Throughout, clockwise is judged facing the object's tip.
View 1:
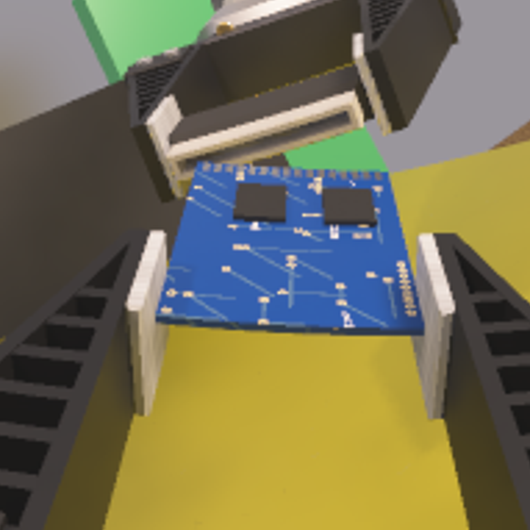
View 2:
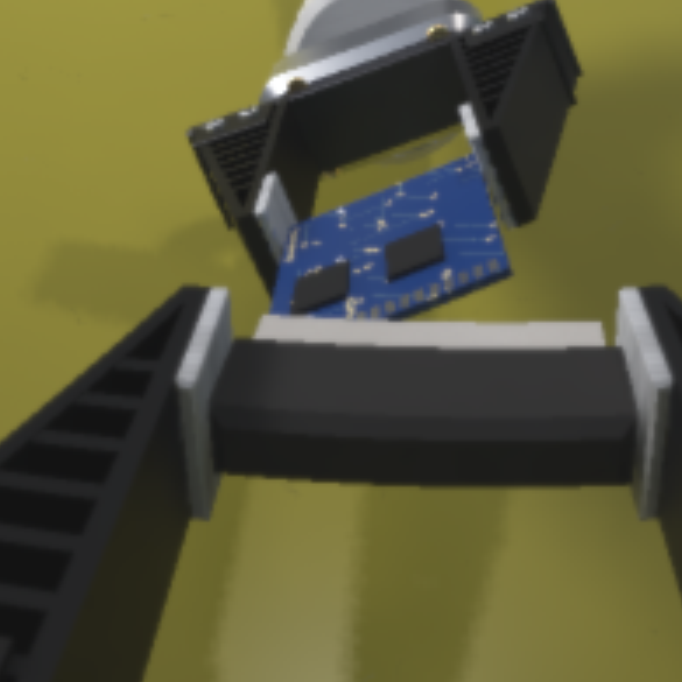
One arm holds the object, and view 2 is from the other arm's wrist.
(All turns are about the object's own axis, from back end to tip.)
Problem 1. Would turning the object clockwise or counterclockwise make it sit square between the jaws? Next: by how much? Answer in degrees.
clockwise, 3°
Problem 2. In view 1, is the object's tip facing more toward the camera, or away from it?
away
